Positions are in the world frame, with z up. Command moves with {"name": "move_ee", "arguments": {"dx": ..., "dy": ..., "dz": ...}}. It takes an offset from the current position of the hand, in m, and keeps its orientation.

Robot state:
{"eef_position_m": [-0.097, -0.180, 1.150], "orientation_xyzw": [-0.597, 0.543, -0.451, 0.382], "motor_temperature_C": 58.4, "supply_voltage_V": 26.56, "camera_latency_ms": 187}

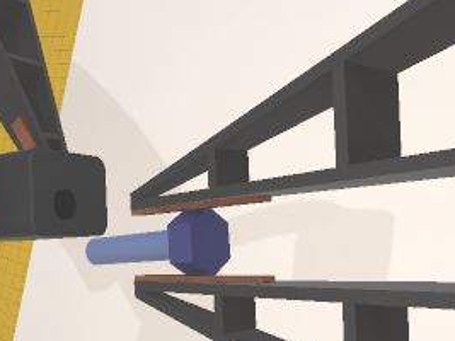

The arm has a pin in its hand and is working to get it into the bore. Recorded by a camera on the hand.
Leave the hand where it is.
{"name": "move_ee", "arguments": {"dx": 0.000, "dy": 0.000, "dz": 0.000}}
